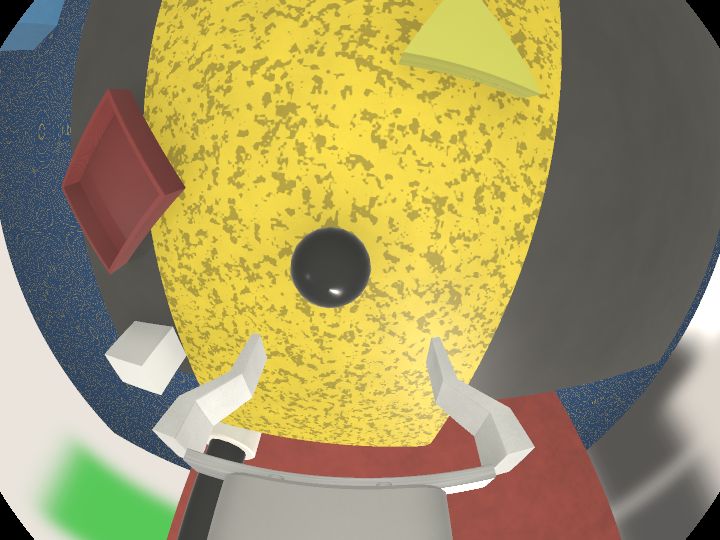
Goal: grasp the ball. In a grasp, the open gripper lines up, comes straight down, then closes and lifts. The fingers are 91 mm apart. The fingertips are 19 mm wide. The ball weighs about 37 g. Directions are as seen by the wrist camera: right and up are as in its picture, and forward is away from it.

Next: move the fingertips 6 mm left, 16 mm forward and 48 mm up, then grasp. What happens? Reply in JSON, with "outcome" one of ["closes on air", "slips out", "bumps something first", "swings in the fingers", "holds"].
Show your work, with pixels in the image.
Open fingertips: (261, 261) and (413, 261)
Their height above the table: 29 mm
Way in: clear.
The fingers overlap it by 20 mm from their tips.
Width at the pads: 47 mm
Once gripped, the pads press on it about 10° from head-on.
Weight: about 37 g
Center of mass: (330, 267), 6 mm horizontally from the middle of where it's gripped
The pads can hold that.
Answer: {"outcome": "holds"}

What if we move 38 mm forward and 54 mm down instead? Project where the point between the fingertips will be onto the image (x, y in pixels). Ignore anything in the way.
(348, 404)

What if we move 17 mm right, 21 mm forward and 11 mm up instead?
(374, 323)
